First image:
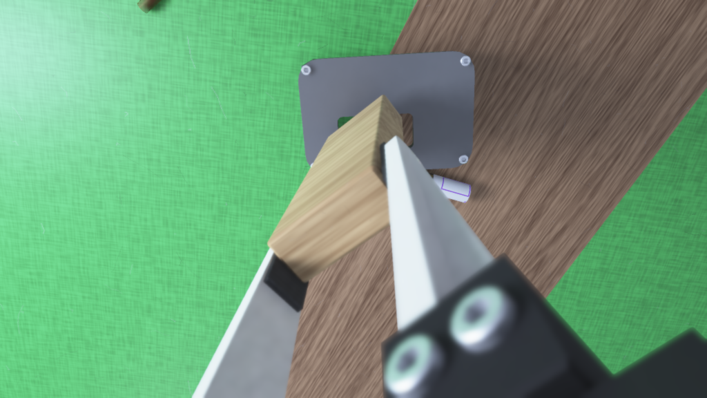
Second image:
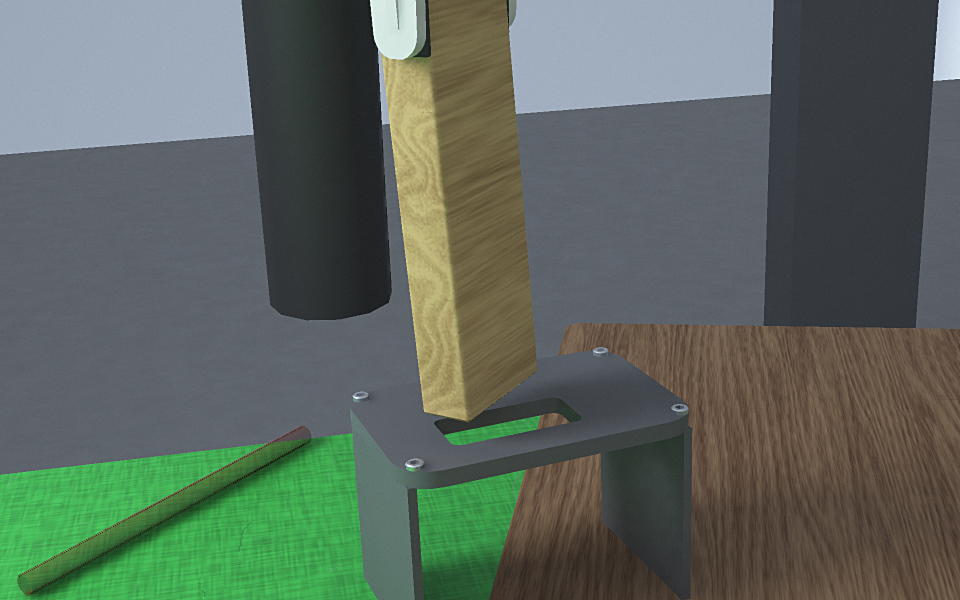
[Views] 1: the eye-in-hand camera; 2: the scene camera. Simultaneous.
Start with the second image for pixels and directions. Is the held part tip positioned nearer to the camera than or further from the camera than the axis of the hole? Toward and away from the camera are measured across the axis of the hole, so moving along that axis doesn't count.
further

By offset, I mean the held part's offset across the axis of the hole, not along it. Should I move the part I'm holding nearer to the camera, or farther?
I should move it nearer.

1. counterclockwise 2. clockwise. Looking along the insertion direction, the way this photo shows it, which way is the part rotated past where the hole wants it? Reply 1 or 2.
1

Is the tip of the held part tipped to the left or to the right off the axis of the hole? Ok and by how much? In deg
right, 3°

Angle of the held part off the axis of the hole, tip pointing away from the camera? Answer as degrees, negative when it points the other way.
1

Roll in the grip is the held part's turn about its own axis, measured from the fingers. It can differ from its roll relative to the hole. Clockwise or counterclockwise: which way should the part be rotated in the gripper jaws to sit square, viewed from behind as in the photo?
Counterclockwise
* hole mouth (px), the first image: [375, 132]
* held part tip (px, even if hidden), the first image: [364, 128]
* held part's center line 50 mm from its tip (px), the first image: [358, 150]
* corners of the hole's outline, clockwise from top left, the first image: [337, 117], [413, 113], [413, 148], [339, 151]
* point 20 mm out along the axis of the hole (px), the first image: [376, 140]
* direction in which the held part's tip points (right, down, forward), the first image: [0.07, -0.35, 0.93]
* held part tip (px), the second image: [482, 393]
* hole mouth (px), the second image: [507, 420]
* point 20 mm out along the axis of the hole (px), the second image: [505, 362]
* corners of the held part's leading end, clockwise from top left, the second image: [427, 413], [495, 366], [534, 373], [468, 422]
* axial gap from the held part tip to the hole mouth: 9 mm
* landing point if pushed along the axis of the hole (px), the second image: [483, 418]
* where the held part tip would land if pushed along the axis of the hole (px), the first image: [364, 125]

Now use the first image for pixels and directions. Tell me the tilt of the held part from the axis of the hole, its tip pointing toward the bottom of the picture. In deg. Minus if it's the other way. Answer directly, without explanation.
0
